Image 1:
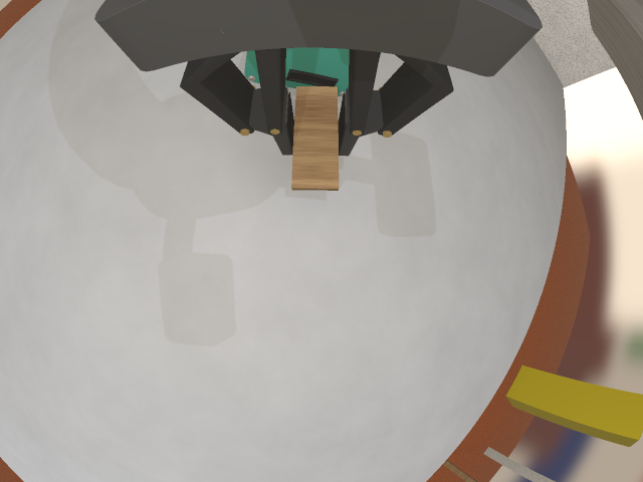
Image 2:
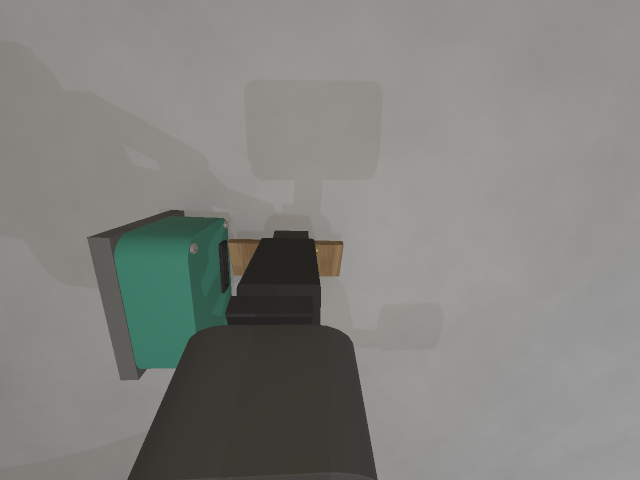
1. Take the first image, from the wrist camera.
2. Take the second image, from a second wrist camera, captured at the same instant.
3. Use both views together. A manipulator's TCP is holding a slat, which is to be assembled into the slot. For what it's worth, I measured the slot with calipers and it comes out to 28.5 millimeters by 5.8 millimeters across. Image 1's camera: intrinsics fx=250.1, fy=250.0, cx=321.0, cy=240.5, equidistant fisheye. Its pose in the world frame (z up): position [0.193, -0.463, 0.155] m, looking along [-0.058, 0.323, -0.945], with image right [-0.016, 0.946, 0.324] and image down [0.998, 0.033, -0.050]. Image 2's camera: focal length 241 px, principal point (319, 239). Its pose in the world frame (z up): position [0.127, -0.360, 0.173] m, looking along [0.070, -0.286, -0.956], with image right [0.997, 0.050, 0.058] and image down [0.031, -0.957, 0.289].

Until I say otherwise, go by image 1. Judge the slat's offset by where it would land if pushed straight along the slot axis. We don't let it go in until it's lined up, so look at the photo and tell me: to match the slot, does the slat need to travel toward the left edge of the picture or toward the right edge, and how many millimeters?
Toward the left edge, 3 mm

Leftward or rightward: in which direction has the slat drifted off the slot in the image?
Rightward

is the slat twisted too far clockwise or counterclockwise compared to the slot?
counterclockwise

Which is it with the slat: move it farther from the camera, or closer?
Move it closer to the camera, 5 mm.

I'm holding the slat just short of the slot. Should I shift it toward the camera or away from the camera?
I should shift it toward the camera.
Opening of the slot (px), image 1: (312, 80)
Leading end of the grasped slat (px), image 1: (316, 88)
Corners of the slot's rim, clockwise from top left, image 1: (292, 74), (333, 82), (330, 87), (290, 79)
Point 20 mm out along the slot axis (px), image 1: (311, 103)
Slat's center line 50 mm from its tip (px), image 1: (315, 152)
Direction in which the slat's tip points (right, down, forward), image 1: [0.01, -1.00, 0.05]
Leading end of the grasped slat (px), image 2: (231, 257)
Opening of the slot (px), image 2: (225, 266)
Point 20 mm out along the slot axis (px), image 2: (256, 267)
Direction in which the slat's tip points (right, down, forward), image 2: [-1.00, -0.02, -0.07]
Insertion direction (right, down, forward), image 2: [-1.00, -0.03, -0.07]
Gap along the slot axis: 3 mm
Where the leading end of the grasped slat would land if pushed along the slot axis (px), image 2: (227, 257)
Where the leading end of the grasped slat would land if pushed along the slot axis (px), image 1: (316, 85)

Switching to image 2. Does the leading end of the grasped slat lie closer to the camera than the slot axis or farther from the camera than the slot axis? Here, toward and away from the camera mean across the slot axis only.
Farther

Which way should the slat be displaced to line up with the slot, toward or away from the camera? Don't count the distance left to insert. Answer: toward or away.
toward
